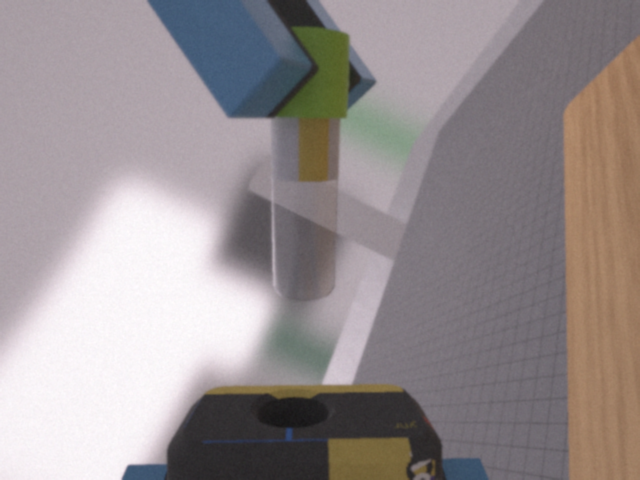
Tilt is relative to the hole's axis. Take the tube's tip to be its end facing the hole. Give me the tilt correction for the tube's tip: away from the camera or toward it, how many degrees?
Toward the camera, 14°

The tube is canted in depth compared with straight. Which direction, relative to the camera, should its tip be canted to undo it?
Toward the camera

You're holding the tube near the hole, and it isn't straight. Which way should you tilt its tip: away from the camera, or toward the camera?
toward

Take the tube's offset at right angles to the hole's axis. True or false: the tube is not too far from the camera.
True

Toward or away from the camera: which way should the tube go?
Away from the camera

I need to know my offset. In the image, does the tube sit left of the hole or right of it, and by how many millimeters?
Right of it, 2 mm

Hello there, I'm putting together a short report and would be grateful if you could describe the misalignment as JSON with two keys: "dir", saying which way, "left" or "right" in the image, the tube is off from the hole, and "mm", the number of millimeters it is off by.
{"dir": "right", "mm": 2}
